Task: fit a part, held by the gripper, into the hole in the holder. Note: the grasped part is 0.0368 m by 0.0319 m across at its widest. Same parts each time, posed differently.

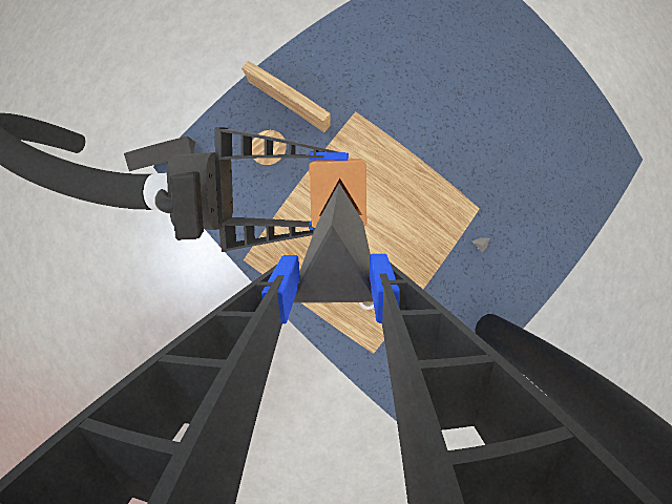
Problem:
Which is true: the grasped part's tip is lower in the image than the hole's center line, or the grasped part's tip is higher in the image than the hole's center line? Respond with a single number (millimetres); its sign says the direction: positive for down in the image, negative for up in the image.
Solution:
0.0
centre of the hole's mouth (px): [340, 203]

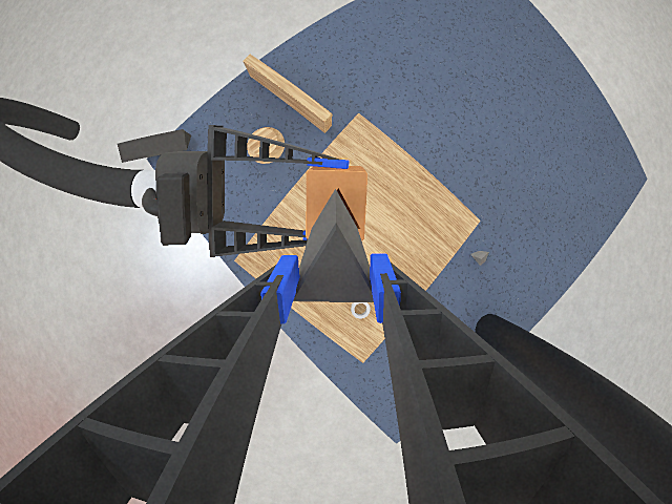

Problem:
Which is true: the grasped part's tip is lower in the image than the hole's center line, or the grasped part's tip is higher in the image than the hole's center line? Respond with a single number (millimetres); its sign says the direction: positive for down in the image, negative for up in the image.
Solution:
-1.6
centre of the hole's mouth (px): [337, 215]
